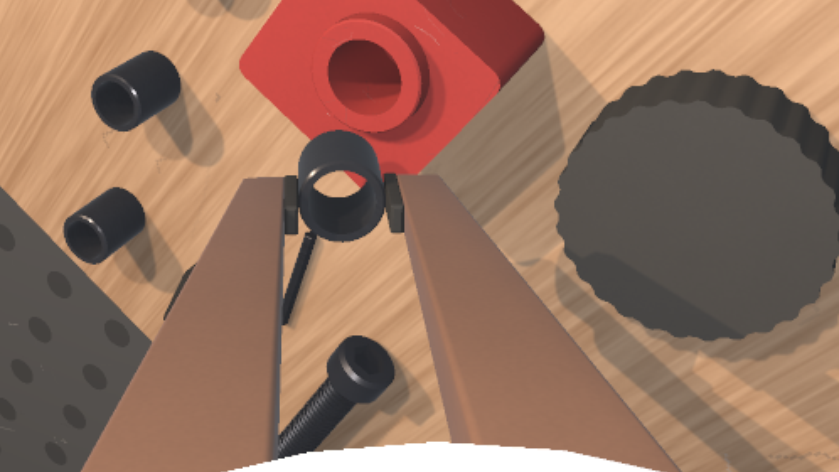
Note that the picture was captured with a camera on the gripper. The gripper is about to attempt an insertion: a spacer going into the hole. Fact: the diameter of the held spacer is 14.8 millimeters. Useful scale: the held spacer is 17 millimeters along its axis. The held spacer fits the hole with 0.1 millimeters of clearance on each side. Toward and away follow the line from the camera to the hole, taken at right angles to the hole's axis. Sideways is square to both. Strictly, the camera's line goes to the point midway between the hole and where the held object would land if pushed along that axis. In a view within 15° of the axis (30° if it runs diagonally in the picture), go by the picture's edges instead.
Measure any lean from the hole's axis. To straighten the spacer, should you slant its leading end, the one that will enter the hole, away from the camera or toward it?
toward

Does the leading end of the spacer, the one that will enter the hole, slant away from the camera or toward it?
away

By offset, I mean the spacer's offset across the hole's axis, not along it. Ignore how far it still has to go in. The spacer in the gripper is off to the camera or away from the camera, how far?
Away from the camera, 10.2 mm.

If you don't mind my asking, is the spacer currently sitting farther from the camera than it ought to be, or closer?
farther

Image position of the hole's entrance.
(363, 78)

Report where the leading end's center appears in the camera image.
(338, 168)

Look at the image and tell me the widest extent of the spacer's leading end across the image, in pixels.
81

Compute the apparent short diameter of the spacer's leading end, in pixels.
75

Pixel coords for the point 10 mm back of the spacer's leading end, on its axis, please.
(340, 187)

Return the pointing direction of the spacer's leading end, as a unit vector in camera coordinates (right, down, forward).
[0.04, -0.34, 0.94]

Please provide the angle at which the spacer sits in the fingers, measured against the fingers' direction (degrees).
0

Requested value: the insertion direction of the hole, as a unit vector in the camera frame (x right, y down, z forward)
[0.50, -0.41, 0.76]

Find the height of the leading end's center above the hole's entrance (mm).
10.6

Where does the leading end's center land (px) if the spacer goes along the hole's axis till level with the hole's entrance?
(362, 145)

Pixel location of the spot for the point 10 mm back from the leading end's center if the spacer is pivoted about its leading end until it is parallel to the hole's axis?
(313, 191)
